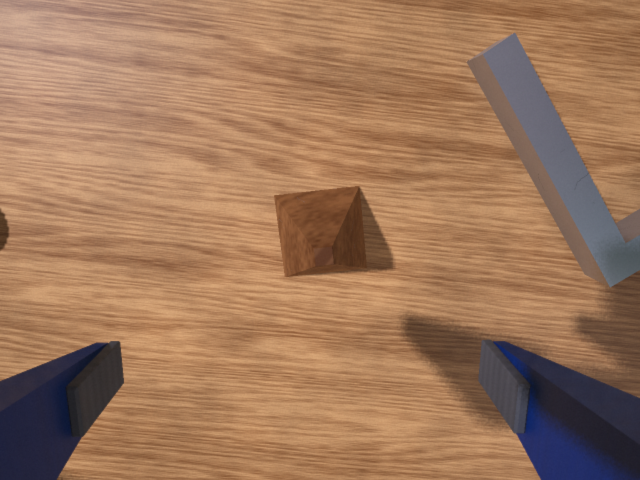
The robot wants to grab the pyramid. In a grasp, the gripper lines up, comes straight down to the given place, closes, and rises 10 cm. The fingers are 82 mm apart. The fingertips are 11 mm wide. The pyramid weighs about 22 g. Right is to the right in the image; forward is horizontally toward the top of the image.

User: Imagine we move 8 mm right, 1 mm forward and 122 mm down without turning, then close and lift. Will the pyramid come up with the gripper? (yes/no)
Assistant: yes
